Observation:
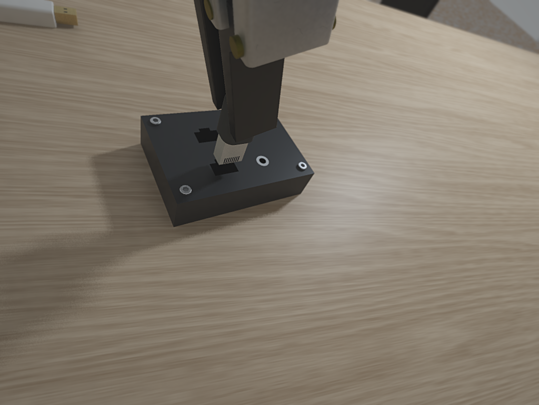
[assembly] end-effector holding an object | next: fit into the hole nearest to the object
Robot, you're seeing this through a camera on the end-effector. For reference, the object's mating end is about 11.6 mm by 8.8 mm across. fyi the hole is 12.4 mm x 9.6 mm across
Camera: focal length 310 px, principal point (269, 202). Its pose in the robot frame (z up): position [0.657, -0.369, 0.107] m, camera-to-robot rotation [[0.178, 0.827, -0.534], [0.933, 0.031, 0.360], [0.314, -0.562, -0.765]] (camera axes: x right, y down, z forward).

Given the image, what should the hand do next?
It's lined up and straight, so guide it straight in.

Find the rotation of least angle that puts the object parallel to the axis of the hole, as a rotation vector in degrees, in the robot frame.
[0, 0, 0]

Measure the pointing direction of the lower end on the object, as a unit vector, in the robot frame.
[0.00, 0.00, -1.00]

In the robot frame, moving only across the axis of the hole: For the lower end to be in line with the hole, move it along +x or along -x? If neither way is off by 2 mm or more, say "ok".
ok
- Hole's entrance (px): (224, 167)
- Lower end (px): (227, 157)
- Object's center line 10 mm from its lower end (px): (232, 142)
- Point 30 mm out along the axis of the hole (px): (239, 120)
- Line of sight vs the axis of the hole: 43°
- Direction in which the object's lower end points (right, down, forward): [-0.32, 0.56, 0.76]
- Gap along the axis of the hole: 7.1 mm
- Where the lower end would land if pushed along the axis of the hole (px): (224, 167)
